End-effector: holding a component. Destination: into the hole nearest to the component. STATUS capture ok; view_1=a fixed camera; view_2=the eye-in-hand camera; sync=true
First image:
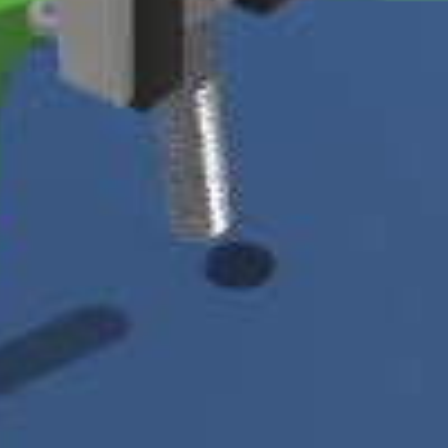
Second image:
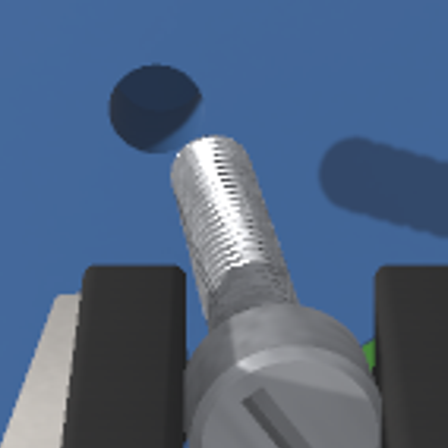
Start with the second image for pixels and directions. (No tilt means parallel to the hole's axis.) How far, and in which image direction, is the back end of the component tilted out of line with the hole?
8° to the right
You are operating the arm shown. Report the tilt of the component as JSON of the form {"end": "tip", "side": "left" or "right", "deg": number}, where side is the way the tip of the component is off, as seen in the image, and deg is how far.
{"end": "tip", "side": "left", "deg": 8}
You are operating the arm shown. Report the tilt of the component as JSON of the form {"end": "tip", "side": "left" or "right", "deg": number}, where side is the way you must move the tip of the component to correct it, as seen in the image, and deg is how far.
{"end": "tip", "side": "right", "deg": 8}
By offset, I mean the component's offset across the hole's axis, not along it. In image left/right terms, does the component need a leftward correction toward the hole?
Yes
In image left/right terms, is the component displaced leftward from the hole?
No
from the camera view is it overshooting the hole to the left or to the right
to the right
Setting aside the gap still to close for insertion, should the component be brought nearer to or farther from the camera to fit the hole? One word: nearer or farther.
nearer
